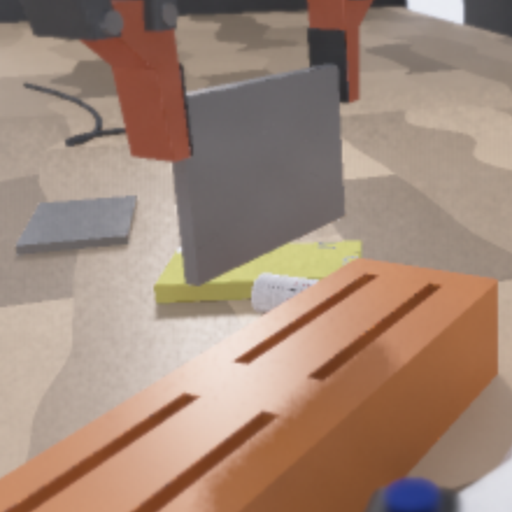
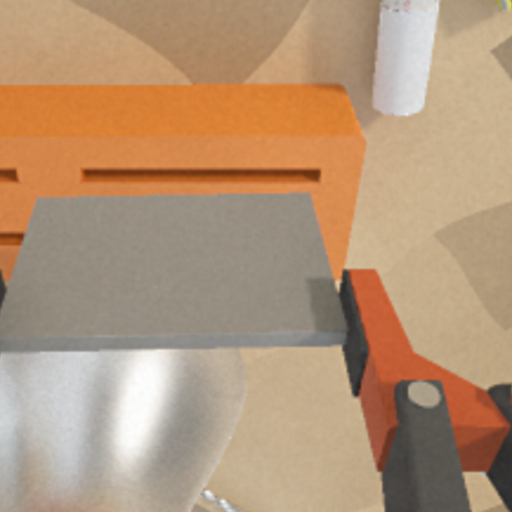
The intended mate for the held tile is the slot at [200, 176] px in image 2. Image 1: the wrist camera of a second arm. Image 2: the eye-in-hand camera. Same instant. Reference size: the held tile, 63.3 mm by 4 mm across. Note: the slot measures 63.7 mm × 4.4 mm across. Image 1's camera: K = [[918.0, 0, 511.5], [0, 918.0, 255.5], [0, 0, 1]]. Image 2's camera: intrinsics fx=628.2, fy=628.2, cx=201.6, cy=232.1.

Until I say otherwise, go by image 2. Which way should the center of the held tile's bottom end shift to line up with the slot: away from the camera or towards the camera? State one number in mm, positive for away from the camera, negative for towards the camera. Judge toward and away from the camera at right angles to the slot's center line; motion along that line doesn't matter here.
6
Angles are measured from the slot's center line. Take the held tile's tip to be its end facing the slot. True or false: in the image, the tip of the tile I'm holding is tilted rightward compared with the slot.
False
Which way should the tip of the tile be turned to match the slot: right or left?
Right
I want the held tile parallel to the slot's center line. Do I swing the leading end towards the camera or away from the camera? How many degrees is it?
0 degrees
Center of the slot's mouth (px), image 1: [313, 313]
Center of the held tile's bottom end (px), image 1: [274, 246]
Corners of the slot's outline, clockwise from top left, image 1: [232, 361], [366, 273], [379, 275], [247, 364]
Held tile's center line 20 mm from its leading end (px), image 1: [268, 172]
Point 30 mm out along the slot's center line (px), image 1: [304, 209]
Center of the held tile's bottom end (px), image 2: [174, 201]
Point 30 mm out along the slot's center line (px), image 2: [199, 247]
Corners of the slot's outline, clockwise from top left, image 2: [80, 169], [321, 169], [319, 183], [82, 183]
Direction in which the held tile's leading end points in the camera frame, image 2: [-0.02, -0.62, 0.79]
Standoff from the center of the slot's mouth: 21 mm
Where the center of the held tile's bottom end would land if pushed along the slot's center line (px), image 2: [177, 155]
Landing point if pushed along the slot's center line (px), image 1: [281, 318]
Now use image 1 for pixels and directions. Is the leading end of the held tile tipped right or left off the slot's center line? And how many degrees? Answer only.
1 degree left
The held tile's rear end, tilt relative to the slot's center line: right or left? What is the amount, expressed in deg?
1 degree right
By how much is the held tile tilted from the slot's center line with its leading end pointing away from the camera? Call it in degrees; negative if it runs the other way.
-1
